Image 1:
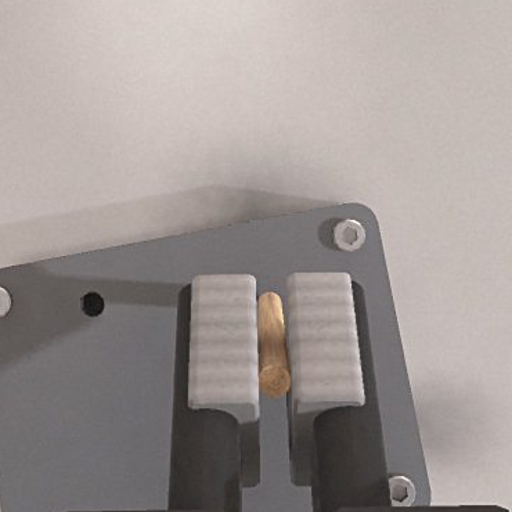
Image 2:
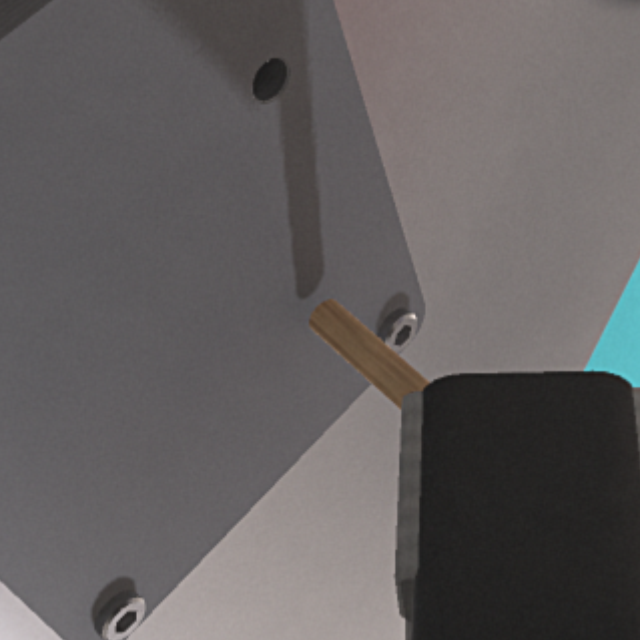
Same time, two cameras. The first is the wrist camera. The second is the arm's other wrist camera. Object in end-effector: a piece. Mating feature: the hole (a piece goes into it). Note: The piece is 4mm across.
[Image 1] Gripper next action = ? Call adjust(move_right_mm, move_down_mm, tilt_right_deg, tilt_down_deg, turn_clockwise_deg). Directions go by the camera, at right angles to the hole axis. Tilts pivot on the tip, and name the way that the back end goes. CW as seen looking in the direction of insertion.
adjust(-30.7, 0.5, 0, -6, 0)

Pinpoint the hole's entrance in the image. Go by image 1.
(92, 304)

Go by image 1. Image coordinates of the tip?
(269, 303)

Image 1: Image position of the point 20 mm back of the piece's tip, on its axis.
(271, 331)

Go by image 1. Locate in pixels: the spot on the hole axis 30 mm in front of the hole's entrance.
(53, 325)

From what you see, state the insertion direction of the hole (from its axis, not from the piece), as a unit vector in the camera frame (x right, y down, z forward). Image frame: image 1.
[0.03, 0.05, 1.00]

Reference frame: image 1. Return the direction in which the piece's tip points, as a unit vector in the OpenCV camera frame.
[0.03, -0.07, 1.00]

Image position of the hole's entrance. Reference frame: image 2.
(271, 80)

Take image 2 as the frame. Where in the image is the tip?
(324, 315)

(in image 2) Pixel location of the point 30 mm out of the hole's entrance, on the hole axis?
(526, 229)

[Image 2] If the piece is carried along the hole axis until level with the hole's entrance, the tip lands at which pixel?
(310, 305)

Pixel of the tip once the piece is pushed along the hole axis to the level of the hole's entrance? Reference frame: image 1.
(269, 302)
